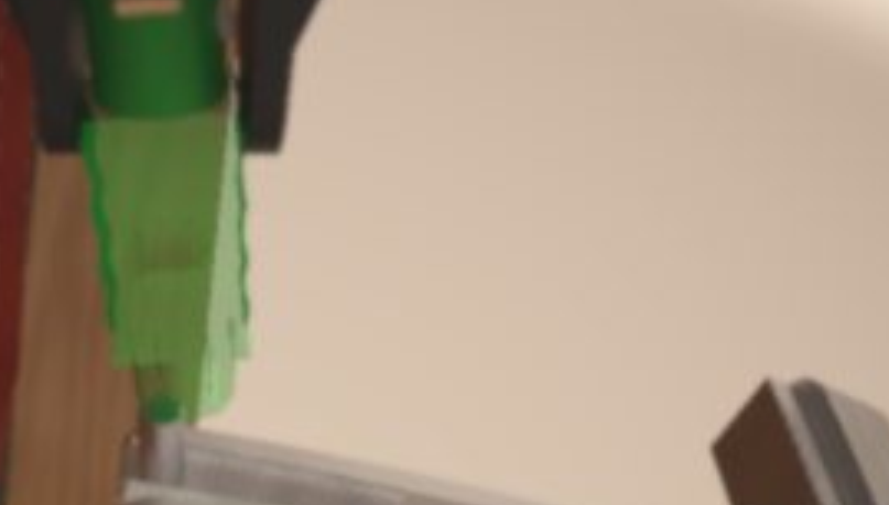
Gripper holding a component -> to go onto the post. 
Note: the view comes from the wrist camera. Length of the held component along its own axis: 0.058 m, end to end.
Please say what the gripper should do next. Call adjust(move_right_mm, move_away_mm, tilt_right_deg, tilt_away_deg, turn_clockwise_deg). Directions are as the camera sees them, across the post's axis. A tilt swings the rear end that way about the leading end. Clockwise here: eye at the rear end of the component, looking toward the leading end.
adjust(-2.9, 0.1, 4, 0, 0)
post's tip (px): (161, 410)
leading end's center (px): (185, 388)
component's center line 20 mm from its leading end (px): (174, 250)
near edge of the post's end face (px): (160, 427)
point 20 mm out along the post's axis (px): (160, 276)

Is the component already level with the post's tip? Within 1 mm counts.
no
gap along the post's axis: 3.7 mm
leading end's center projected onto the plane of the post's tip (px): (185, 411)
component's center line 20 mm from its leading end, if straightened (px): (188, 249)
